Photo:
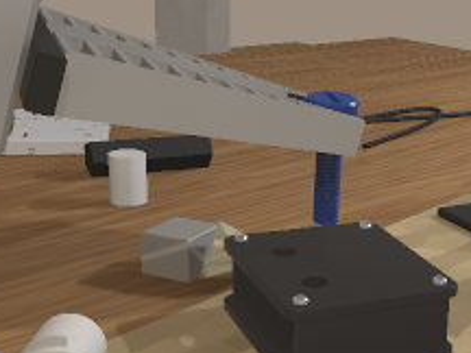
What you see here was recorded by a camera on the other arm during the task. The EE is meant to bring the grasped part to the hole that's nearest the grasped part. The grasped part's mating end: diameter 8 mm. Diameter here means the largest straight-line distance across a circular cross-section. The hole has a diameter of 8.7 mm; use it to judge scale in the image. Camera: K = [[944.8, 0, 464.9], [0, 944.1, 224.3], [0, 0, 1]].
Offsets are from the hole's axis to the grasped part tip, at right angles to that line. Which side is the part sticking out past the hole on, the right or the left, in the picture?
right
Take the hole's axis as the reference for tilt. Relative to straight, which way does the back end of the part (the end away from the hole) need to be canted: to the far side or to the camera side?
Far side
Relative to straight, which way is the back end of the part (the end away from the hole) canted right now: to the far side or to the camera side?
Camera side
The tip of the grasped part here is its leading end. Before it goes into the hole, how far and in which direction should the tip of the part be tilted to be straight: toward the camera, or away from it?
4.2° toward the camera
